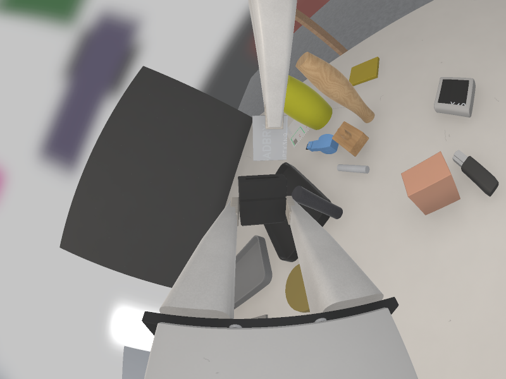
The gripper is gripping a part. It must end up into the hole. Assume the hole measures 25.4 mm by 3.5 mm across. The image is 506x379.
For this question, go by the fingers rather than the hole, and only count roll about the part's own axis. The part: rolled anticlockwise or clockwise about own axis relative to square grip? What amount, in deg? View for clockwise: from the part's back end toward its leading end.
5° anticlockwise

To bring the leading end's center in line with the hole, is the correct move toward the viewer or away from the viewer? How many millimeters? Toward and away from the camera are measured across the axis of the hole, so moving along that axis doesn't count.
Hard to tell from this view: probably between 4 mm toward and 6 mm away. I'd look again from closer, or from another side.
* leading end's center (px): [269, 160]
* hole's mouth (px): [262, 177]
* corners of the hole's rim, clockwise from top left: [245, 177], [277, 176], [279, 177], [245, 179]
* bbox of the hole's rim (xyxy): [245, 176, 279, 179]
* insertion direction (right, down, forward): [0.02, 0.92, 0.39]
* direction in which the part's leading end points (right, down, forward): [0.02, 0.91, 0.42]
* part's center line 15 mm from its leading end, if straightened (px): [269, 139]
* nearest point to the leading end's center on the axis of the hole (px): [262, 158]
